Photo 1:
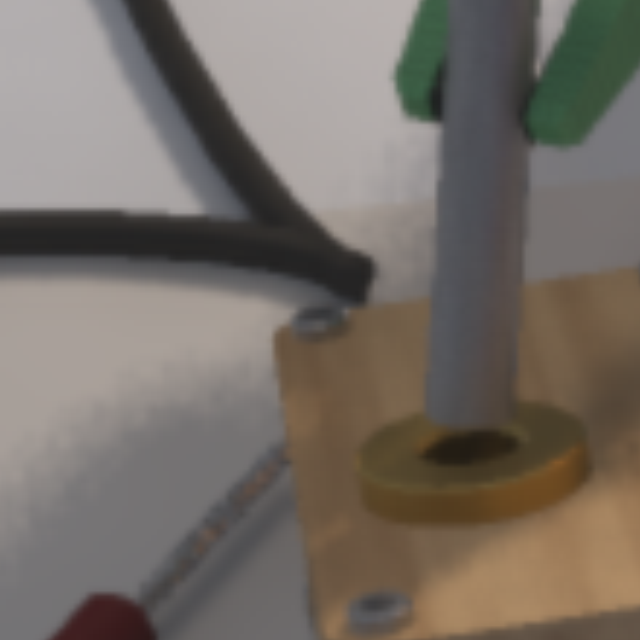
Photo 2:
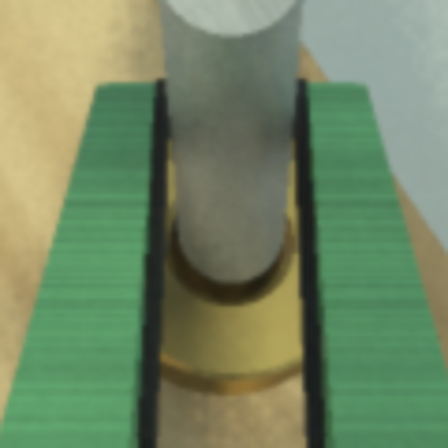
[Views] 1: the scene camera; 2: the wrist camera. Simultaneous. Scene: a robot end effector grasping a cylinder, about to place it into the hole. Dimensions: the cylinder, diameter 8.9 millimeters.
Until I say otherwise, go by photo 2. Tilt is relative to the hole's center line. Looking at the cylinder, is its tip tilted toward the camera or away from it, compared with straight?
away
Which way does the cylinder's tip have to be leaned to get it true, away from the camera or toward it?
Toward
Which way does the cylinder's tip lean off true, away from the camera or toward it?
Away
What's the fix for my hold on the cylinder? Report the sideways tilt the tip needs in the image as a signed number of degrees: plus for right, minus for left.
-5°
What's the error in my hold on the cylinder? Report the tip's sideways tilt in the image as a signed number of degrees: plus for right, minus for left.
5°
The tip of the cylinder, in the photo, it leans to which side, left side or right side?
right
